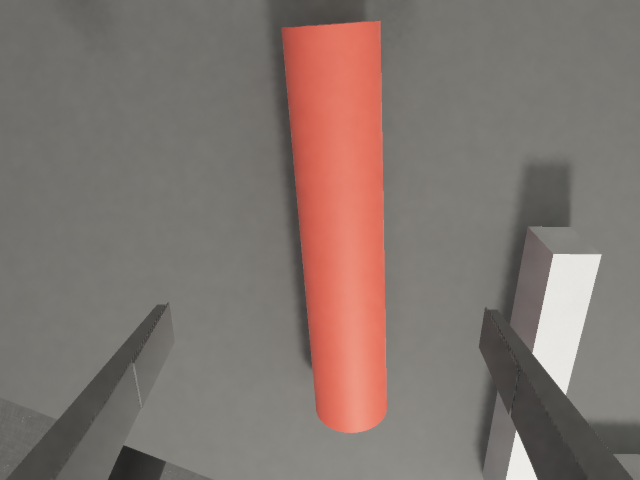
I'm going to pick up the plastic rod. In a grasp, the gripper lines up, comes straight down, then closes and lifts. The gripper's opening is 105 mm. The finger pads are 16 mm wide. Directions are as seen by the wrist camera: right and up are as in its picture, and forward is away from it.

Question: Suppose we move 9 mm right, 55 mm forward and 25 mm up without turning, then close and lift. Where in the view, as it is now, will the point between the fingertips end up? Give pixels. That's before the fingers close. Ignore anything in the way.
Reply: [344, 248]

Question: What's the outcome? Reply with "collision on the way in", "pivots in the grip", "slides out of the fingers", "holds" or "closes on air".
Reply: holds

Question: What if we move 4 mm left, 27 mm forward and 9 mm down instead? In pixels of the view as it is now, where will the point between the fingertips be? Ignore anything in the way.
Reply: [315, 335]

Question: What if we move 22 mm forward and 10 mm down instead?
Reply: [325, 340]
